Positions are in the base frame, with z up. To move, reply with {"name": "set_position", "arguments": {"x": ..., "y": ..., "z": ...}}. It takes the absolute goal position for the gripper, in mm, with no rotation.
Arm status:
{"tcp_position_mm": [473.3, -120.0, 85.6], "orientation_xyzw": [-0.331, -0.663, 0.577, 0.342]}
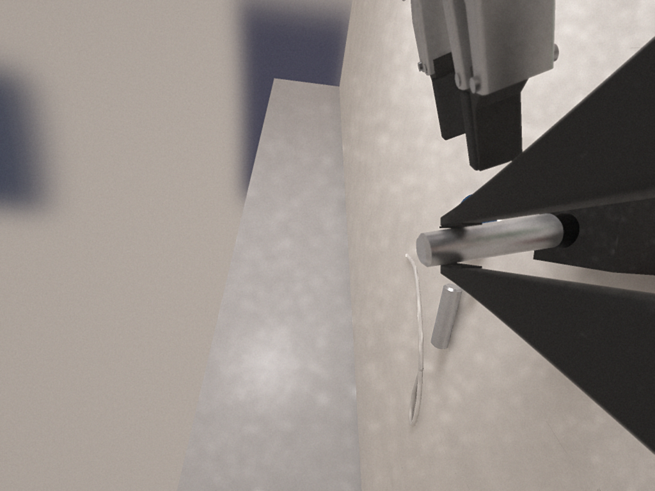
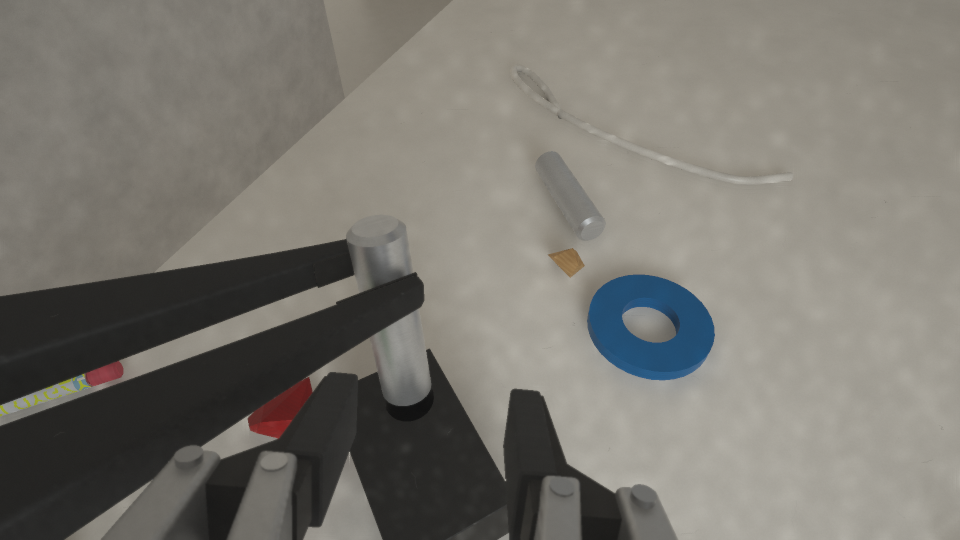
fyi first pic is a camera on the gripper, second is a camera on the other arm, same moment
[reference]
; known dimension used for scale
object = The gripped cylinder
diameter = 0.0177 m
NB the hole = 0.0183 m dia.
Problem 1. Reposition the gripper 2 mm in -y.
{"name": "set_position", "arguments": {"x": 473.3, "y": -122.0, "z": 85.6}}

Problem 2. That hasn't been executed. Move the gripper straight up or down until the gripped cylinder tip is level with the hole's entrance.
{"name": "set_position", "arguments": {"x": 473.3, "y": -120.0, "z": 80.1}}

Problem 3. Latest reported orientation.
[-0.331, -0.663, 0.577, 0.342]
